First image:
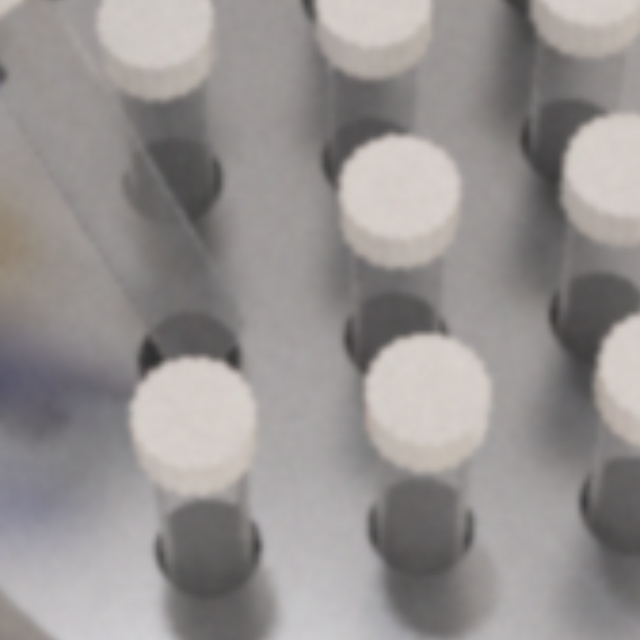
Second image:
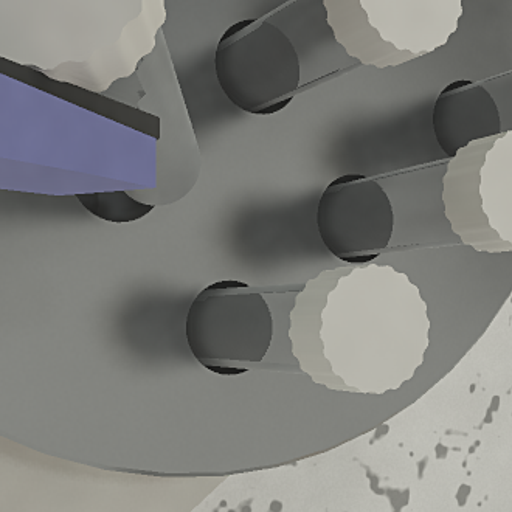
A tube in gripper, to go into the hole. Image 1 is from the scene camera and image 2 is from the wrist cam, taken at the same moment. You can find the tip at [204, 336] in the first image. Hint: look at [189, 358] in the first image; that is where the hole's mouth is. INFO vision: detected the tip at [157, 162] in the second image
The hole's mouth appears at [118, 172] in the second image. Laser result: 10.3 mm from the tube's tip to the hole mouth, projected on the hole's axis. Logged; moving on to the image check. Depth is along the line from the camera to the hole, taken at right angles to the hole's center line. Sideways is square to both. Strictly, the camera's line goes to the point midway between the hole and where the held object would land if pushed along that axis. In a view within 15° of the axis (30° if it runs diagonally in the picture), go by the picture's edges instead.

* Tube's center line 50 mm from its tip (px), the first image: [69, 120]
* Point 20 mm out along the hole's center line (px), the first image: [183, 300]
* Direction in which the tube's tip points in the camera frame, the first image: [0.39, 0.63, 0.68]
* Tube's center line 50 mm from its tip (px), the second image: [111, 80]
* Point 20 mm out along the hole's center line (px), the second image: [159, 154]
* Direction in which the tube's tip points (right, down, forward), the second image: [-0.03, 0.00, 1.00]
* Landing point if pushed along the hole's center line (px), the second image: [136, 171]
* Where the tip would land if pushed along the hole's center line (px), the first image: [207, 366]
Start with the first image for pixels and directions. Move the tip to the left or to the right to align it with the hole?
Left
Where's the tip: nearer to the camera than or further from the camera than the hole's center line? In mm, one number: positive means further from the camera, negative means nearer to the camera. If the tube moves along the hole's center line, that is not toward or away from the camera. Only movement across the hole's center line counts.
-1.7
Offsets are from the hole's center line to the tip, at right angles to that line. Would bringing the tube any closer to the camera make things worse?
Yes
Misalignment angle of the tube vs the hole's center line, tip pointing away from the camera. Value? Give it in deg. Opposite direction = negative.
-18
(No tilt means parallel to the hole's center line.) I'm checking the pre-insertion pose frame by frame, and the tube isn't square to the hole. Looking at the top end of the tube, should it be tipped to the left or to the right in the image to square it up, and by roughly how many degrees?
To the right, about 19°
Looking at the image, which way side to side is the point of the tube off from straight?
Right
